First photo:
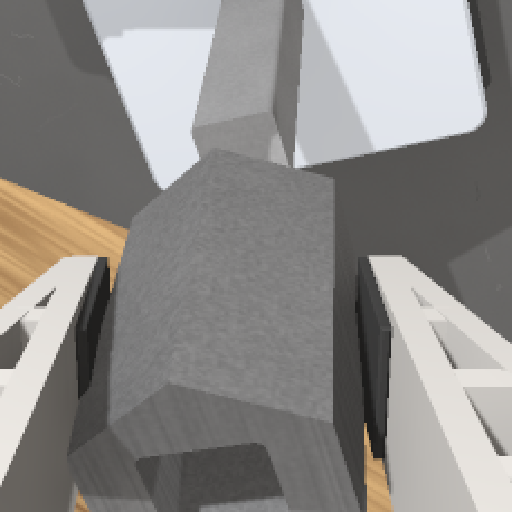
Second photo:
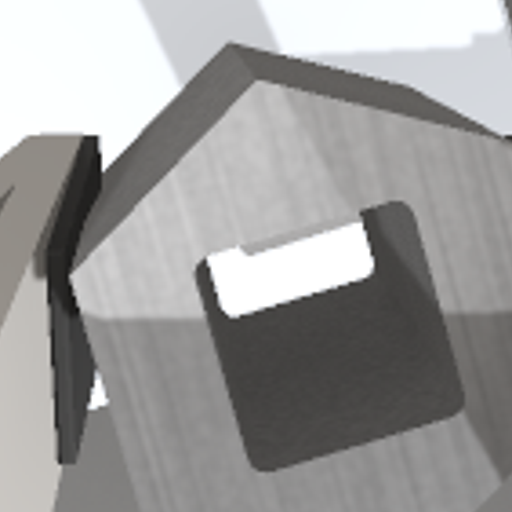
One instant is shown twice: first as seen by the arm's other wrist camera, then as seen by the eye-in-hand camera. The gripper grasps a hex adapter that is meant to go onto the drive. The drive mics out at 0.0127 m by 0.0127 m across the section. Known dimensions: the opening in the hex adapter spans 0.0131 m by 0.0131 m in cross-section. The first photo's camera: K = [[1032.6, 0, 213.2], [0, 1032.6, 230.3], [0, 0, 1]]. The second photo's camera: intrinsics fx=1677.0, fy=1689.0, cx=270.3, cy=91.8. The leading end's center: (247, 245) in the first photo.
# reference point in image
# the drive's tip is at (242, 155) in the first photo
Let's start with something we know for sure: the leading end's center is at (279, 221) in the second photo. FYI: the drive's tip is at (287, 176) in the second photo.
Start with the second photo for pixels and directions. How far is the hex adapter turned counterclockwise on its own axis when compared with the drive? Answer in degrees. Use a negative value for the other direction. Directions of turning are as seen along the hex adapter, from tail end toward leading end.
-1

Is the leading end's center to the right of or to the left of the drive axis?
Left

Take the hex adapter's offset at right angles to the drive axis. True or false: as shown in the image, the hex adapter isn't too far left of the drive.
False

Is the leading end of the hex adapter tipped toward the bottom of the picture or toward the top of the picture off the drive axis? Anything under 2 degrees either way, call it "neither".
neither
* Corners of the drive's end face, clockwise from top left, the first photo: (189, 128), (271, 110), (294, 182), (214, 198)
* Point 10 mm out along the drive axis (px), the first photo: (236, 191)
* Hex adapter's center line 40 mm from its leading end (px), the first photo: (218, 480)
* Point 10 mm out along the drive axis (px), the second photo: (295, 190)
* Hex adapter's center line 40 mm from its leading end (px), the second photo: (327, 329)
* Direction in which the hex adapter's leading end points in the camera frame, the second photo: [-0.07, -0.08, 0.99]
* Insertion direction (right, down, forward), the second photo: [-0.07, -0.08, 0.99]
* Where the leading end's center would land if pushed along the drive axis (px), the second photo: (262, 182)
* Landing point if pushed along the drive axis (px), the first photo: (258, 153)

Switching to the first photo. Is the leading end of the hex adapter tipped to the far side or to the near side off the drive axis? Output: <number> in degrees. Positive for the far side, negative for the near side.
0

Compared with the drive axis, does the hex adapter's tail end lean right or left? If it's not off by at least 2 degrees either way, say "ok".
ok
